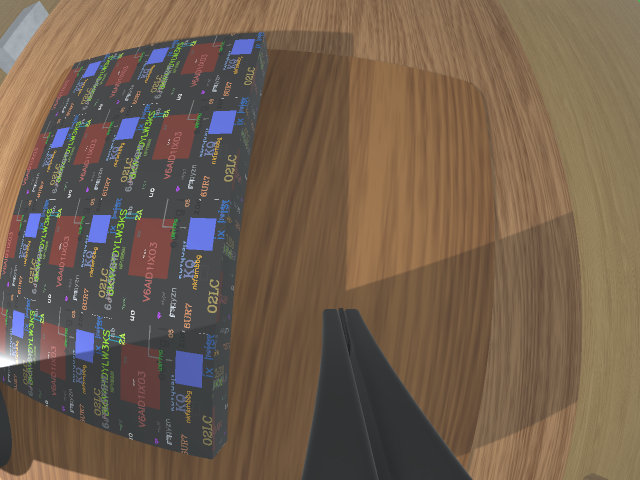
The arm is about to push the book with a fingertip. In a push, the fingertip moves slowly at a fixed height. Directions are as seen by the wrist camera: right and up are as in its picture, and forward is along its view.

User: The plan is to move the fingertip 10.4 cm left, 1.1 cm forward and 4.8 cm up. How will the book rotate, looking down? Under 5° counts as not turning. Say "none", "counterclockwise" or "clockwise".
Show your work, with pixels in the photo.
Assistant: The push goes from [339, 328] to [125, 214].
In the photo, it goes mostly left.
The center of mass is at [108, 206]. Projected to the push's height, it's at [112, 209].
The push's line passes through the center of mass.
Pushing left, through the center of mass, slides it with almost no turn.
Answer: none

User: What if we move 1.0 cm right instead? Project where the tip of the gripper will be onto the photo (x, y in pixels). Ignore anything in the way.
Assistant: [364, 327]
